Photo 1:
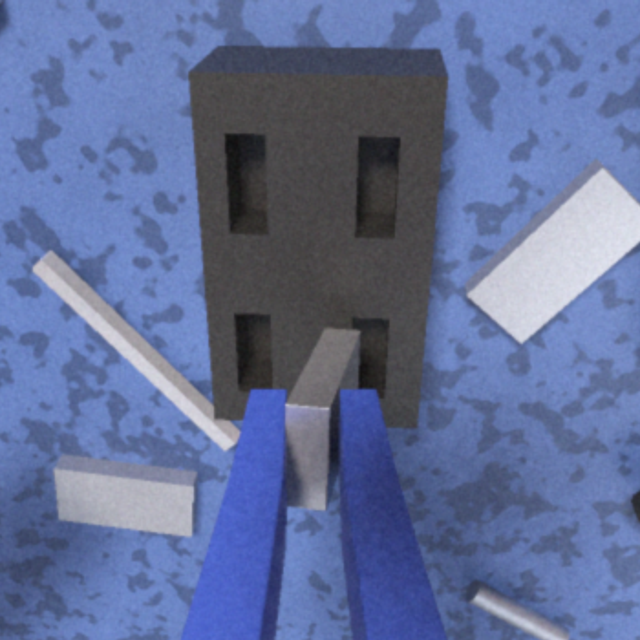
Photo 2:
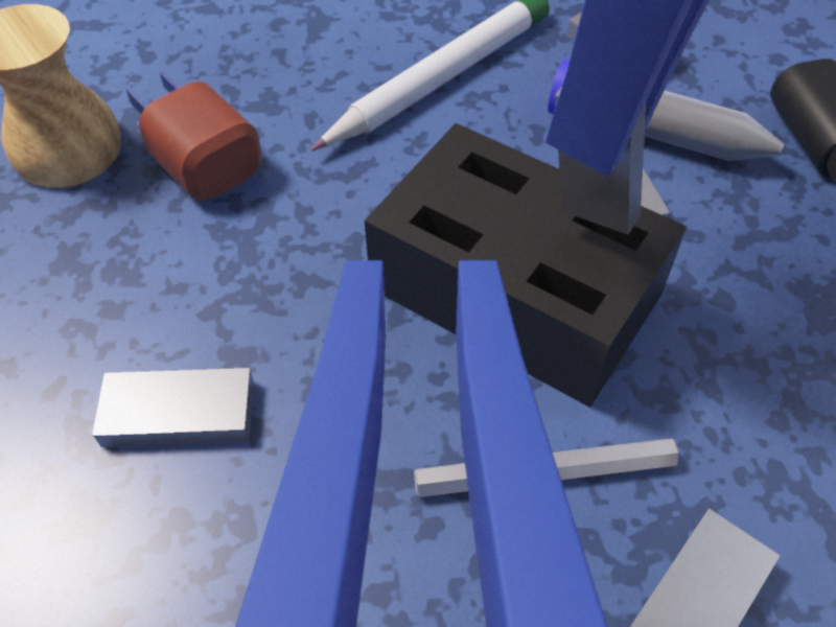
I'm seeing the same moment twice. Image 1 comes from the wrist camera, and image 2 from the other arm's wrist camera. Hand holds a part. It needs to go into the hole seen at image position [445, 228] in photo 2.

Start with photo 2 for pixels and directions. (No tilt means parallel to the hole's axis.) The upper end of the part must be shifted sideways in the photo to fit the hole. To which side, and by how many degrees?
Right, 9°
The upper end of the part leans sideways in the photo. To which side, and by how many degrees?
Left, 9°
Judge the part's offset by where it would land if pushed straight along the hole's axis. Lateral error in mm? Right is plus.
39.0 mm
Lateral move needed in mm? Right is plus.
-39.0 mm
